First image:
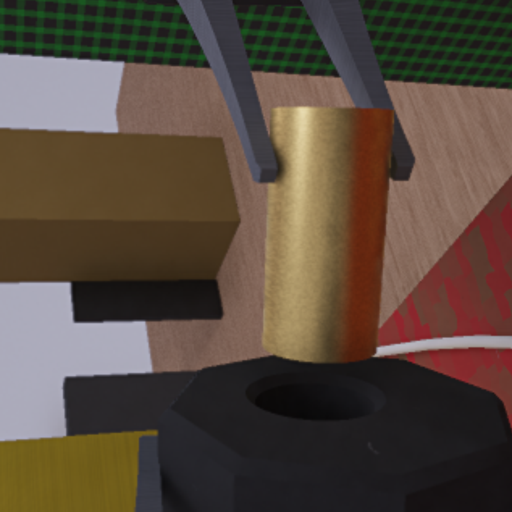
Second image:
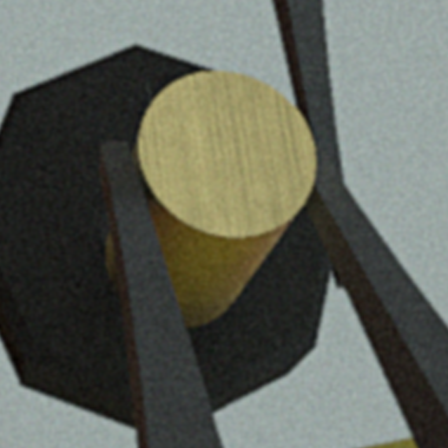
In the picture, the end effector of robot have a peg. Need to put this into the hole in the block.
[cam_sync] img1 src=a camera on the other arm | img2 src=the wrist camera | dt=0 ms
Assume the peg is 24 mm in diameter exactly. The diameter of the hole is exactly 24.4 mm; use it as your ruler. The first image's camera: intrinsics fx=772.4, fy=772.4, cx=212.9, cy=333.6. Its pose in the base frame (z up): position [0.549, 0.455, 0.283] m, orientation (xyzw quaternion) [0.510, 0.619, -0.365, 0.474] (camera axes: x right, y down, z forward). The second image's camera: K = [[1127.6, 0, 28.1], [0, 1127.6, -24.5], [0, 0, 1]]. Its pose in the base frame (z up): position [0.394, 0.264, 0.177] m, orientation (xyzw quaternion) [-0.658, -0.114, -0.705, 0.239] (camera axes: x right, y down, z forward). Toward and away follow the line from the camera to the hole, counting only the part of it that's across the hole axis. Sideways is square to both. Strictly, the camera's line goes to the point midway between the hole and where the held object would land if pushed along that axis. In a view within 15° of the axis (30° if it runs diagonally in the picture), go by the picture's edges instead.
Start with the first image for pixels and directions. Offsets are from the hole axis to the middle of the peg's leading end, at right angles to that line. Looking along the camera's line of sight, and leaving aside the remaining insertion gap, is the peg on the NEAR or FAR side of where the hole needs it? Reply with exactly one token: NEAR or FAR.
FAR
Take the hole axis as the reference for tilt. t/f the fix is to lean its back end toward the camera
true
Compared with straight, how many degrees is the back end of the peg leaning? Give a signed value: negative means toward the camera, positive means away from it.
+2°
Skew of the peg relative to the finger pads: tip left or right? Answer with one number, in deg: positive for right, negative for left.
-2
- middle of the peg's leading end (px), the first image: (319, 346)
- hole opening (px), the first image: (315, 394)
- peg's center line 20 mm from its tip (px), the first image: (324, 252)
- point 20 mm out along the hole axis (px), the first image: (319, 298)
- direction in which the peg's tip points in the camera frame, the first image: [-0.02, 0.97, 0.25]
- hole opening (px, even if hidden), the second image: (178, 228)
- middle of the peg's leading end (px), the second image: (174, 257)
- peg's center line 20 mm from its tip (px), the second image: (193, 218)
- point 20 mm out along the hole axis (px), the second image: (197, 186)
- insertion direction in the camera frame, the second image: [-0.05, 0.54, 0.84]
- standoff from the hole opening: 7.6 mm
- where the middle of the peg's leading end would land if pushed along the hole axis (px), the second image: (168, 271)
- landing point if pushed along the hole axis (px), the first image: (317, 380)
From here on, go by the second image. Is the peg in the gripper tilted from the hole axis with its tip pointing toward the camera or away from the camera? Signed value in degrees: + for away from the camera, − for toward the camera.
2
